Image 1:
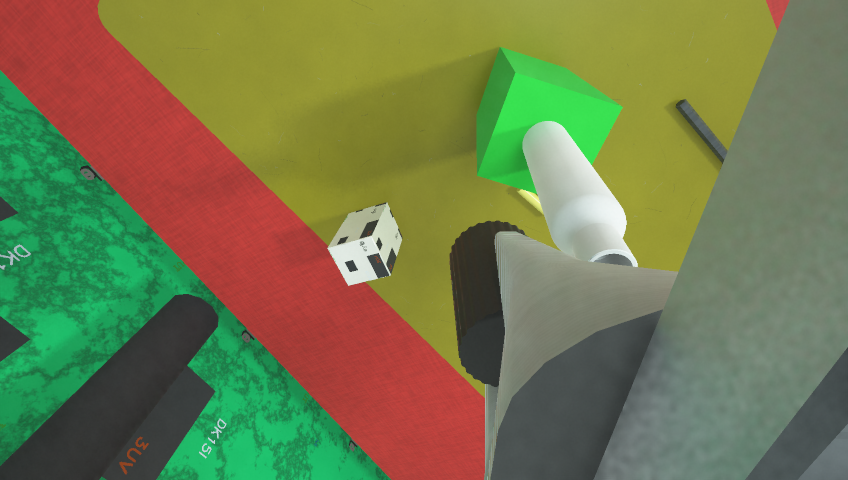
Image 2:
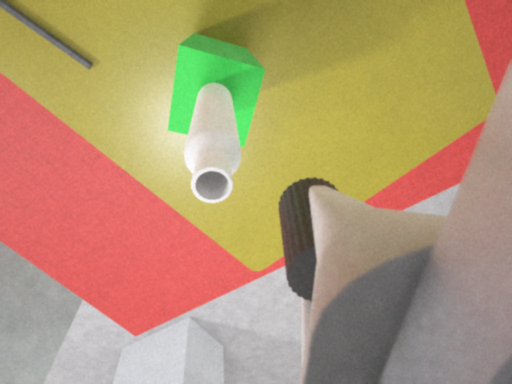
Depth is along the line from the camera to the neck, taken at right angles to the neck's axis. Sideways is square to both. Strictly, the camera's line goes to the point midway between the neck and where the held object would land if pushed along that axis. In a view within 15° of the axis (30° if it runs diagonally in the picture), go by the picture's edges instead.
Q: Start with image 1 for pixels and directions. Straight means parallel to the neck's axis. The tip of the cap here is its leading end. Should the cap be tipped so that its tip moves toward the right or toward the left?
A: Its tip should move toward the right.
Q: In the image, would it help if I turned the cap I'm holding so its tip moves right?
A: Yes
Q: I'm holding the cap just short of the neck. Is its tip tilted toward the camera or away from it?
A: Toward the camera.
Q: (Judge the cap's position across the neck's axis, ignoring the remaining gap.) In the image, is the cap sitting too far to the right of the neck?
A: No
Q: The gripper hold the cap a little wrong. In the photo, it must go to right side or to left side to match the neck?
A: Right side
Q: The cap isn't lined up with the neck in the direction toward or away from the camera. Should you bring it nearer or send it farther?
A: Farther
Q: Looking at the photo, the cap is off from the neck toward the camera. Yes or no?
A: Yes
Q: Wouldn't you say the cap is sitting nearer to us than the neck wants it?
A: Yes
